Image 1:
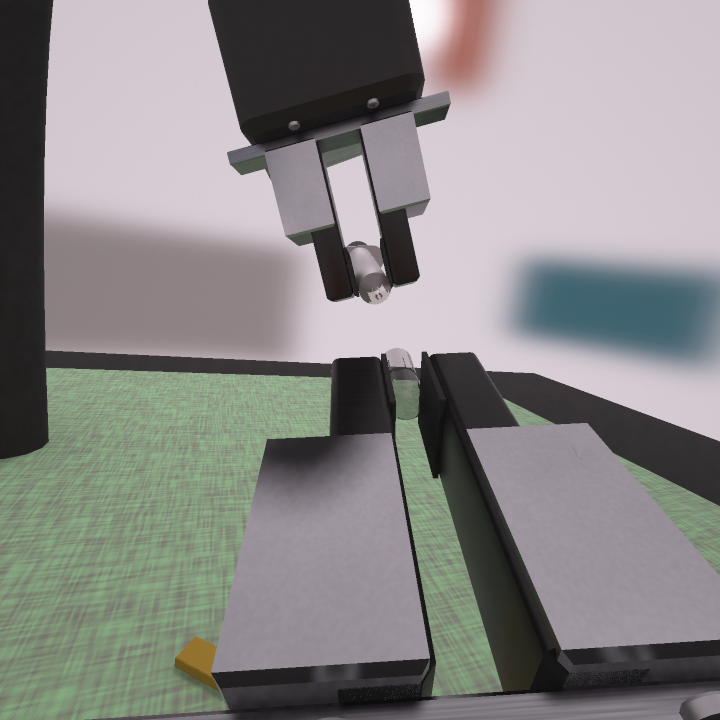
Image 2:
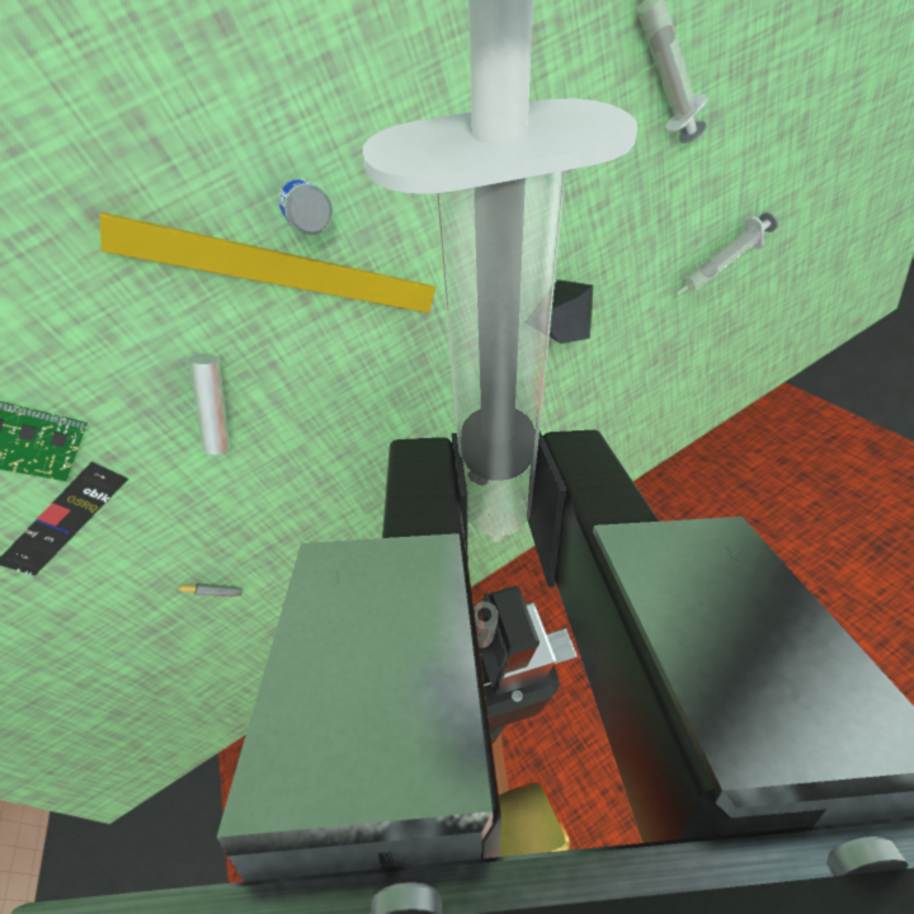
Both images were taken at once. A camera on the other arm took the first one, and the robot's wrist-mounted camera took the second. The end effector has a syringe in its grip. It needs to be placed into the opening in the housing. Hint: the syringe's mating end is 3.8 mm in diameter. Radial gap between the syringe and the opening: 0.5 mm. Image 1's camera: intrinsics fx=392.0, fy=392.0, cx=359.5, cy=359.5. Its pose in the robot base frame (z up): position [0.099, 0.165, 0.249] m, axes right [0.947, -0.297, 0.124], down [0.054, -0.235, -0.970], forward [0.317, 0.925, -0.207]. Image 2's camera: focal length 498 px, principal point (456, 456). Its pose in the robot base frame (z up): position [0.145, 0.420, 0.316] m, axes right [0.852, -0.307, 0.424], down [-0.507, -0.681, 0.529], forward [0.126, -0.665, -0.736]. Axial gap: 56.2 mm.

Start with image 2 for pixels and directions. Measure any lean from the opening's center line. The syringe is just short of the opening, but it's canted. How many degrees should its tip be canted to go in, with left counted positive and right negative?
+5°

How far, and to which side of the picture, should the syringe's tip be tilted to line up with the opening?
5° to the left

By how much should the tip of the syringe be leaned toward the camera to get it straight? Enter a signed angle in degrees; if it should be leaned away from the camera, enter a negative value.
-3°
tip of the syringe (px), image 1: (379, 296)
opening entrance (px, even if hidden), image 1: (395, 360)
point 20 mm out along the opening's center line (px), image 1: (388, 332)
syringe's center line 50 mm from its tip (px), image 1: (366, 271)
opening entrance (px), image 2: (484, 614)
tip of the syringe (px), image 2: (497, 536)
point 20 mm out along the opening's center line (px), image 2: (488, 592)
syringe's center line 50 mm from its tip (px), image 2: (498, 380)
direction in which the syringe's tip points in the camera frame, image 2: [0.06, 0.63, 0.77]
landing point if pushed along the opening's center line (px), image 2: (483, 613)
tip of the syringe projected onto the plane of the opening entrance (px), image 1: (394, 361)

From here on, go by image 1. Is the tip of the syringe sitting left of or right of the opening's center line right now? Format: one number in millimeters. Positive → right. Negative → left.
-0.4
